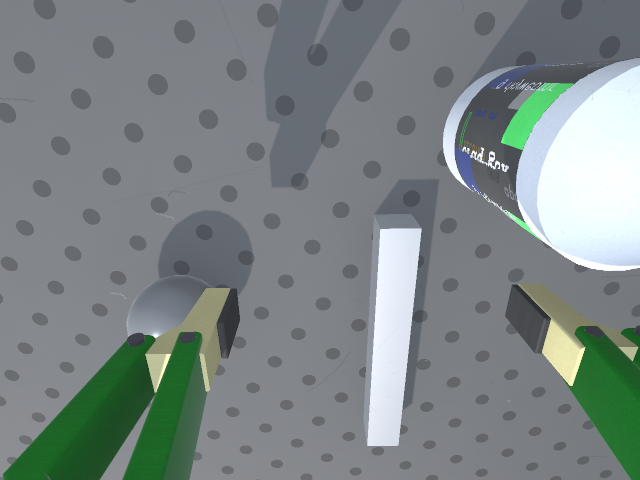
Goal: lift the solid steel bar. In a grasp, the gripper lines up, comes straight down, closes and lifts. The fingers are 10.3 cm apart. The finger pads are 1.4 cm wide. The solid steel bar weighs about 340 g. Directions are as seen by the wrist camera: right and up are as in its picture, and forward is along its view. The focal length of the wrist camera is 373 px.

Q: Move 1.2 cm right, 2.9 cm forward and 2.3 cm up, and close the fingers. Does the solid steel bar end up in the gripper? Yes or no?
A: Yes

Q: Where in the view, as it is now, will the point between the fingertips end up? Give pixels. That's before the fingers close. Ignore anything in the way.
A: (390, 241)

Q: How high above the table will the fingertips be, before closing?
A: 0.9 cm
